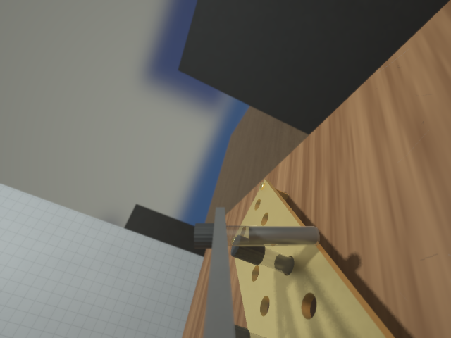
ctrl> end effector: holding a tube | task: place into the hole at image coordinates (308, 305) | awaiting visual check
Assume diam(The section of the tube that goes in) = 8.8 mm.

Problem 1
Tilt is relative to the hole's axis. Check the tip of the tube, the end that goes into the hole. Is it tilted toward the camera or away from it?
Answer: Toward the camera

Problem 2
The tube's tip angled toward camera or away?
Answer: toward

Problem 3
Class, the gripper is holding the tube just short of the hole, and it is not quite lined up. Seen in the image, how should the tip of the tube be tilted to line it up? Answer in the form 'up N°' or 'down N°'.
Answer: down 20°

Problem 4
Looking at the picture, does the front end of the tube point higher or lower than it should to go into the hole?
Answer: higher

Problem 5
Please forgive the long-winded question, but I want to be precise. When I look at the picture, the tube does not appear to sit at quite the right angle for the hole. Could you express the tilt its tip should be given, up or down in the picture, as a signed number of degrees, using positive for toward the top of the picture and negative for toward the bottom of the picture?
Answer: -20°

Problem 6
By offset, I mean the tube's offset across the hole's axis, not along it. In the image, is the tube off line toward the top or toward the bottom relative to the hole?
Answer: Toward the top

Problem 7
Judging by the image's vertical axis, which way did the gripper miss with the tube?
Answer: Up

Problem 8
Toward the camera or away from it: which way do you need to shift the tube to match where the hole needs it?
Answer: Toward
